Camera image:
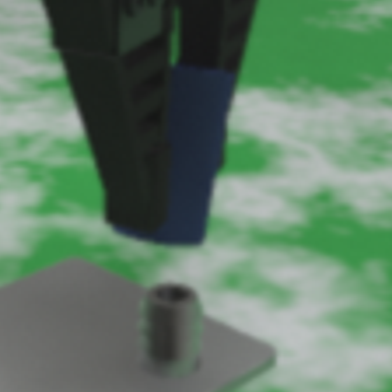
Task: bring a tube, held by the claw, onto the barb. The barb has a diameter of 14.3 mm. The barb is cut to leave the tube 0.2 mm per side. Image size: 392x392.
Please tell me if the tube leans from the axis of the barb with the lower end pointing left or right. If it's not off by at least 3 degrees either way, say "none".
left
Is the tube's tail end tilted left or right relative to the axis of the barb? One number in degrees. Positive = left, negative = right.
-7
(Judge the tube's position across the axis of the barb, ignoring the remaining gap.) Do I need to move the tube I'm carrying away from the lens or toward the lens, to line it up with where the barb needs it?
I need to move it away from the lens.
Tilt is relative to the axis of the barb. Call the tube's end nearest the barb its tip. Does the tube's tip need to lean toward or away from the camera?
It needs to lean away from the camera.
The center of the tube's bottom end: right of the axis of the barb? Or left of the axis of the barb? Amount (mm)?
left, 3.6 mm
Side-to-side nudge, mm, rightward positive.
3.6 mm
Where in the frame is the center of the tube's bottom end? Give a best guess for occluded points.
[157, 236]
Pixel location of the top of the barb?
[172, 294]
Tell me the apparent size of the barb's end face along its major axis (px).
52 px
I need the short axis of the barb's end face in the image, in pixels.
24 px
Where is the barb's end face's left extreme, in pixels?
[146, 293]
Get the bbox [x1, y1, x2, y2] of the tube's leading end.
[111, 225, 204, 247]
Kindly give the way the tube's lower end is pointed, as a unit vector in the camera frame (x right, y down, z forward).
[-0.15, 0.95, 0.29]
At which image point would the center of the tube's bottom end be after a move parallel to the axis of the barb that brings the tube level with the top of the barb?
[155, 299]
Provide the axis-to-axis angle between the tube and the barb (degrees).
16 degrees
